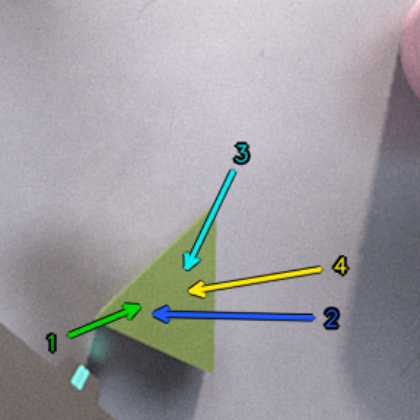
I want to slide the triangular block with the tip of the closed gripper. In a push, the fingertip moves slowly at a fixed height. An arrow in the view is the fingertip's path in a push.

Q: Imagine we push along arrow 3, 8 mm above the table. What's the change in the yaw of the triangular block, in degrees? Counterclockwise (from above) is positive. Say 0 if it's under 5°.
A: 0
